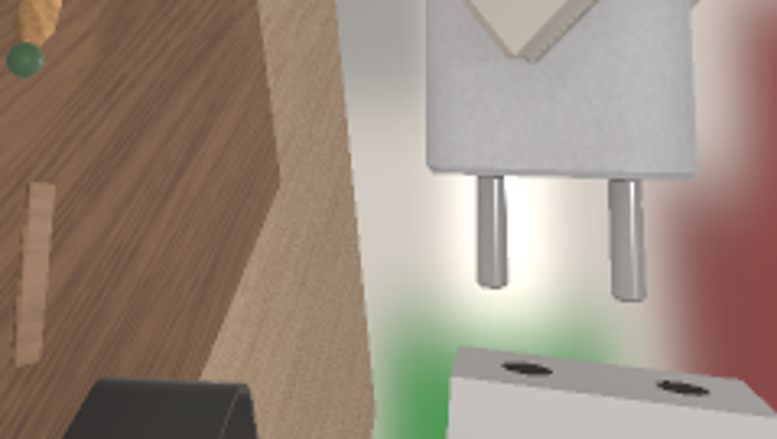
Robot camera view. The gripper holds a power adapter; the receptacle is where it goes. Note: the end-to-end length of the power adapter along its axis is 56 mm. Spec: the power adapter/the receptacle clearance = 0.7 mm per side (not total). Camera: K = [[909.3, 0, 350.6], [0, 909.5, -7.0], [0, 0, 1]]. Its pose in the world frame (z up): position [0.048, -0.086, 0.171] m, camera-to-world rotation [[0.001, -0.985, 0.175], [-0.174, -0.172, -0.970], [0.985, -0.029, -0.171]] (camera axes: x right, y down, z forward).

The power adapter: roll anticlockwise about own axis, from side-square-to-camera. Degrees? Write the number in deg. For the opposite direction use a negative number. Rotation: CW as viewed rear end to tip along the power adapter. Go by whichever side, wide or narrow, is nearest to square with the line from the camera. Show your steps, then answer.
Across its tip, its midline runs from (478, 285) to (645, 302)
Square to the camera, that would run from (471, 289) to (647, 297)
So it's rolled about 19° clockwise
=> -19

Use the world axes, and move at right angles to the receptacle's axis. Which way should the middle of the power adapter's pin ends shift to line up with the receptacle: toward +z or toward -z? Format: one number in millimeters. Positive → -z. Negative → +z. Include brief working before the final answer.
Move to the right ≈ 6.2 mm, along [-0.08, 0.08, 0.99]
Move further from the camera ≈ -5.4 mm, along [-0.01, -1.00, 0.08]
z: 6.2 × 0.99 + -5.4 × 0.08 = 5.7 mm
=> -5.7

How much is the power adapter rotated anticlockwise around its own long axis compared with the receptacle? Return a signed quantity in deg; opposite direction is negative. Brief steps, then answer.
Across its tip, its midline runs from (478, 285) to (645, 302)
Matched to the receptacle, that would run from (471, 289) to (647, 296)
So it's rolled about 22° clockwise
=> -22

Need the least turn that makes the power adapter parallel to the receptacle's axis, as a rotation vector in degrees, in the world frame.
[0, -4, 0]

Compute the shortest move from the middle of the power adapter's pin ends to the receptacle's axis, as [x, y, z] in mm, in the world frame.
[-0.5, 5.8, 5.7]

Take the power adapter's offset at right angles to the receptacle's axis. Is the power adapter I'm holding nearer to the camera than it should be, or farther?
It's farther than it should be.

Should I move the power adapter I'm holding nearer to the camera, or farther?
I should move it nearer.

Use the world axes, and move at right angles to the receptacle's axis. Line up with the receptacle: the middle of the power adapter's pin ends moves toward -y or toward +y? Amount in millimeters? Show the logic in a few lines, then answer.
Move to the right ≈ 6.2 mm, along [-0.08, 0.08, 0.99]
Move further from the camera ≈ -5.4 mm, along [-0.01, -1.00, 0.08]
y: 6.2 × 0.08 + -5.4 × -1.0 = 5.9 mm
=> 5.9 mm +y

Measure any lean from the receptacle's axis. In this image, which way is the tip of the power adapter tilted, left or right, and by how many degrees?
Right, 4 degrees

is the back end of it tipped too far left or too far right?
left
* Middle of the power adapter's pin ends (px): (558, 293)
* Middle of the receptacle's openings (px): (603, 378)
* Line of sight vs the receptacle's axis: 78°
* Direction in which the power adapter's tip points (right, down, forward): [-0.01, 0.99, -0.17]

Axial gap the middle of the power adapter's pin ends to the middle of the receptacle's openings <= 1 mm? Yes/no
No
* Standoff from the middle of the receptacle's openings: 8.9 mm
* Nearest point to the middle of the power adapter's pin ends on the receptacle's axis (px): (606, 305)
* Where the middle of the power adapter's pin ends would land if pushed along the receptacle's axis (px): (554, 362)
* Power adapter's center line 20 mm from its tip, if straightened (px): (565, 143)
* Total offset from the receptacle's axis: 8.2 mm
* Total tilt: 4°
